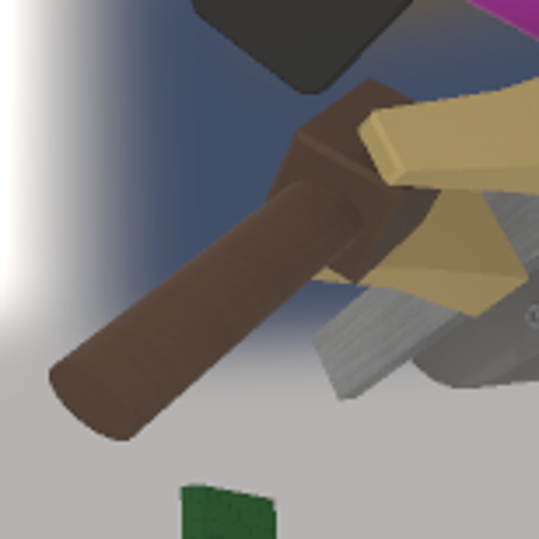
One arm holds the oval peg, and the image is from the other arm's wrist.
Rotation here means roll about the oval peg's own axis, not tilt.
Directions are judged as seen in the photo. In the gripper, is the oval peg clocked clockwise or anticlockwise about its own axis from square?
anticlockwise
